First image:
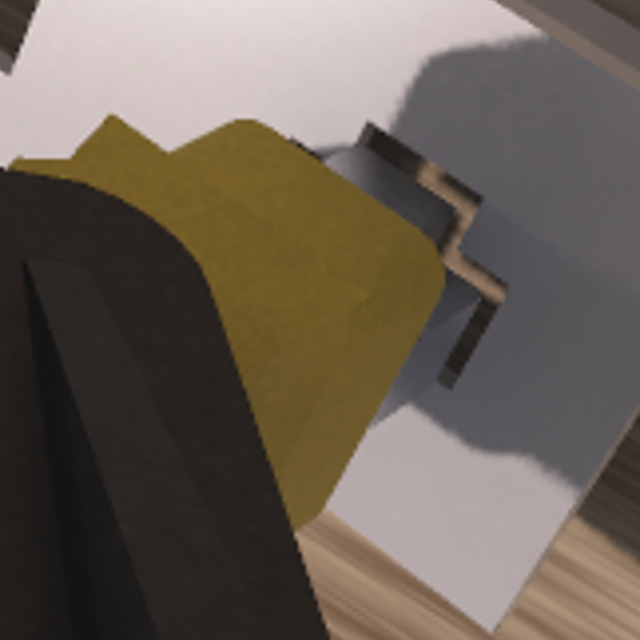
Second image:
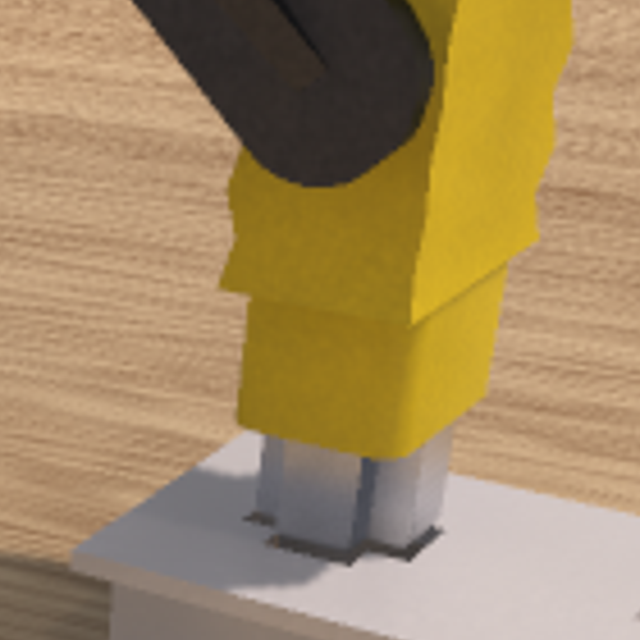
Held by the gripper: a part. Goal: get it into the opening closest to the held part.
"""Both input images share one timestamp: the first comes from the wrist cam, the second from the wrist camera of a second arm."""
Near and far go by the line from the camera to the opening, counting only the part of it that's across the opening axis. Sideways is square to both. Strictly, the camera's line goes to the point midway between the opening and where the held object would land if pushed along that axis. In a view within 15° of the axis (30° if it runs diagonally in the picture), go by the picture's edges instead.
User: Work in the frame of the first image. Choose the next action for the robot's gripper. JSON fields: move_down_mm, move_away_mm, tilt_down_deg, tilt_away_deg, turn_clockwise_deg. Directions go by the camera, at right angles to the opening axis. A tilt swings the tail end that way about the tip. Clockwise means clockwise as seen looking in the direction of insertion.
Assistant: {"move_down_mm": 0.0, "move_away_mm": -0.2, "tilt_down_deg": 0, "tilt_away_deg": 0, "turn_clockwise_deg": 0}
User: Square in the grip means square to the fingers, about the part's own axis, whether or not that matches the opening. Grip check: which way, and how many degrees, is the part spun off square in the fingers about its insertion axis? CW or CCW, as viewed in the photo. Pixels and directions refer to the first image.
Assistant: CW 3°
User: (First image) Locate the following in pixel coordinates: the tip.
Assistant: (362, 267)
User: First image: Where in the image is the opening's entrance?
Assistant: (370, 262)
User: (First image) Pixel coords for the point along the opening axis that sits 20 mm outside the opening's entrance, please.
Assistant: (192, 372)
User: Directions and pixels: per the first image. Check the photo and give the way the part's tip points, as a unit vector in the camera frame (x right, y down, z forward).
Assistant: [0.68, -0.32, 0.66]
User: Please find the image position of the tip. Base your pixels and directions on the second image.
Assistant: (346, 517)
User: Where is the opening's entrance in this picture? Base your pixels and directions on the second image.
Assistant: (343, 524)
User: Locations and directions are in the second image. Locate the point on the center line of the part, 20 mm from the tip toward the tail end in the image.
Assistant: (375, 308)
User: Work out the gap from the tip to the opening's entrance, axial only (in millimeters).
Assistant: 0.7
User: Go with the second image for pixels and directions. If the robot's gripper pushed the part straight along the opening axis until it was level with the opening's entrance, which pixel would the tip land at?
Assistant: (345, 524)
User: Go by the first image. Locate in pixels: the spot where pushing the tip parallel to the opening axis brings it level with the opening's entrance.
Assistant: (368, 263)
